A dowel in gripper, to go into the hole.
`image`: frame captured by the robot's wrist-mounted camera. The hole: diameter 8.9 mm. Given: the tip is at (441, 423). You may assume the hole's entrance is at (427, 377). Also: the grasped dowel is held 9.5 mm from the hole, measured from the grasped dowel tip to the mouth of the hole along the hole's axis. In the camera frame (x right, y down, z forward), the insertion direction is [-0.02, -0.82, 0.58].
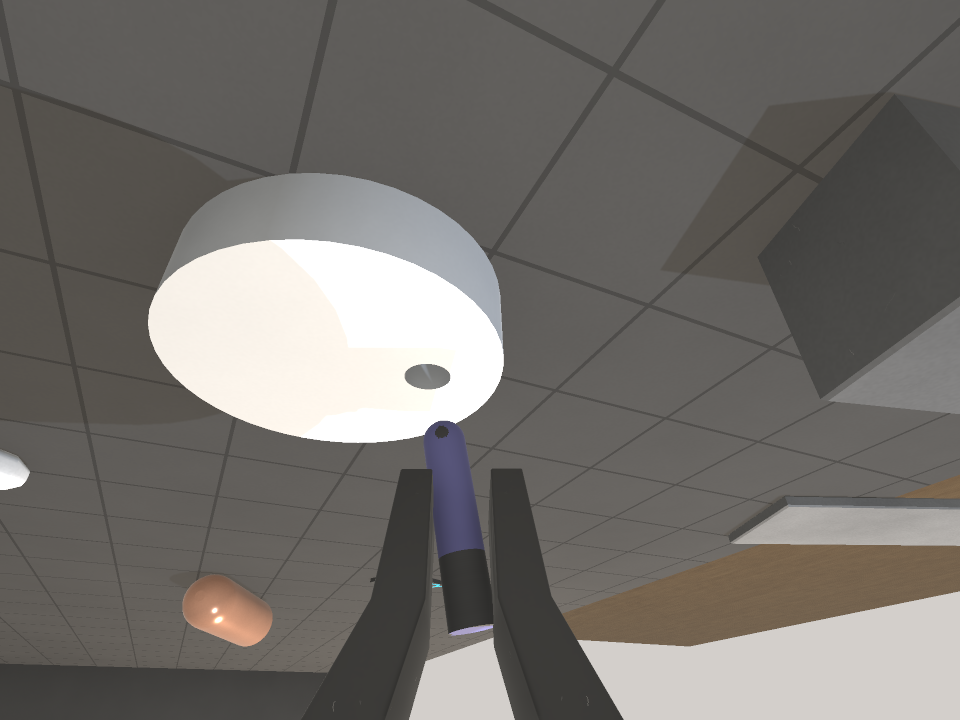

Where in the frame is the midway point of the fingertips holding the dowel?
(461, 497)
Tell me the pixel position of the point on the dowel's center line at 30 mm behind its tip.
(468, 596)
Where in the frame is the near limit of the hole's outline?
(427, 363)
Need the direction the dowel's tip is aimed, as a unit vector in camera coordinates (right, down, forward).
[-0.17, -0.83, 0.53]
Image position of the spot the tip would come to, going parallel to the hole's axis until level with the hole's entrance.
(442, 379)
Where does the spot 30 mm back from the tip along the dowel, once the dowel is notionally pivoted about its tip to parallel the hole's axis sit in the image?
(437, 597)
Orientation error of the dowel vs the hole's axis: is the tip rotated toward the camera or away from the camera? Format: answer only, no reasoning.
Toward
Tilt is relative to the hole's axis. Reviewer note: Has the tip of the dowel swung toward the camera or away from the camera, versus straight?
The tip has swung 2° toward the camera.
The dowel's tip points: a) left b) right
a
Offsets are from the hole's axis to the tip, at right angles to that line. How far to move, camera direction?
0.8 mm toward the camera.
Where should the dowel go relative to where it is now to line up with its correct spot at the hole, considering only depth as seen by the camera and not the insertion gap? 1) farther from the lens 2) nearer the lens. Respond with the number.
2
